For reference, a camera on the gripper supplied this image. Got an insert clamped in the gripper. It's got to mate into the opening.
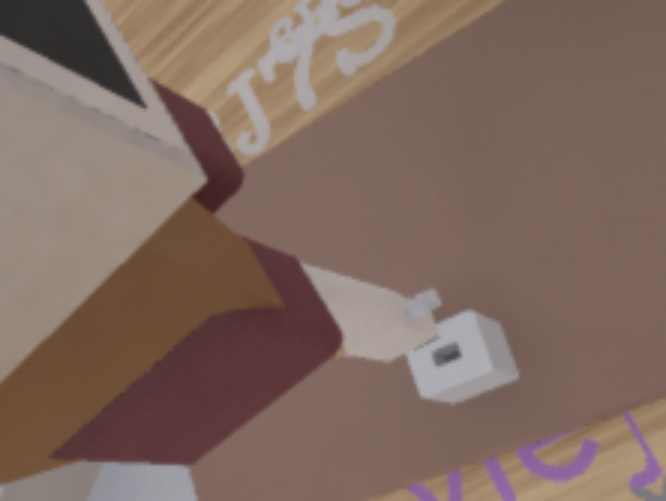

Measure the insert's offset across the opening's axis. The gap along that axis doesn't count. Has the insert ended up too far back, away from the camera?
No
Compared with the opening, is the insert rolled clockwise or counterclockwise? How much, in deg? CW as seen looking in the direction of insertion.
Hard to tell from this view: probably between 10° clockwise and 20° counterclockwise. I'd look again from closer, or from another side.
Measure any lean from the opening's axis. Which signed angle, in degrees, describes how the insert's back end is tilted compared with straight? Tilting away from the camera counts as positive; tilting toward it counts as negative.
+2°
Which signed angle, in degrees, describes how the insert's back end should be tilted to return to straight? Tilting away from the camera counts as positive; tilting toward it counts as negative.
-2°
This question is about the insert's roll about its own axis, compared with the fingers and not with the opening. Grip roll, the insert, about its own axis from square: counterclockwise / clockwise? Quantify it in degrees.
Hard to tell from this view: somewhere between 25° clockwise and 5° counterclockwise. I'd look again from closer, or from another side.
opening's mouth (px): (446, 354)
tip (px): (425, 337)
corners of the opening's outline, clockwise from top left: (430, 352), (456, 341), (462, 357), (436, 368)
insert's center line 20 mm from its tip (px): (350, 319)
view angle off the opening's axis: 22°
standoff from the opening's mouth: 16.6 mm
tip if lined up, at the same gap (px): (400, 340)
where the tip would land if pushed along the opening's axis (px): (469, 351)
